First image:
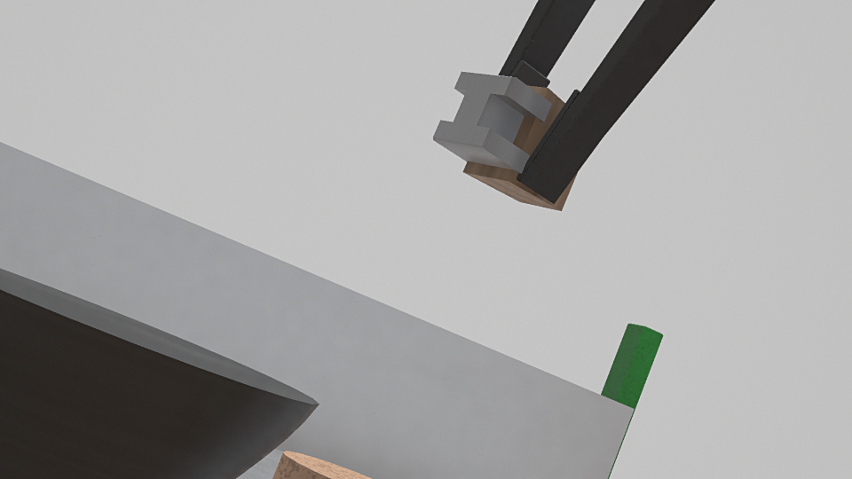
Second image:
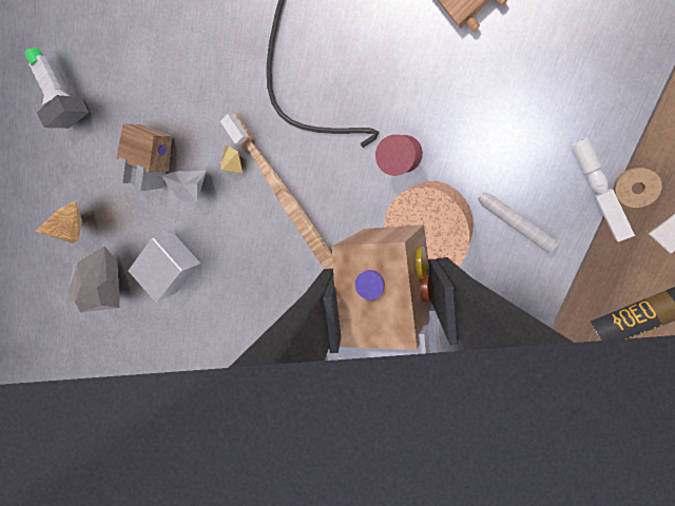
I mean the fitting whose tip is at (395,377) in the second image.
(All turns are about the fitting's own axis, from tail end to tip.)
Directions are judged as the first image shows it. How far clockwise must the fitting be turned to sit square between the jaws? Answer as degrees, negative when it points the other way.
16
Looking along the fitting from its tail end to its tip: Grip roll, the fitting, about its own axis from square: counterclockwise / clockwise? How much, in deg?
Clockwise, 16°
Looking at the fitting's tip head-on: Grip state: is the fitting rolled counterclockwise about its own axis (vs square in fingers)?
Yes
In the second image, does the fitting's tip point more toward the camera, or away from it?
Away
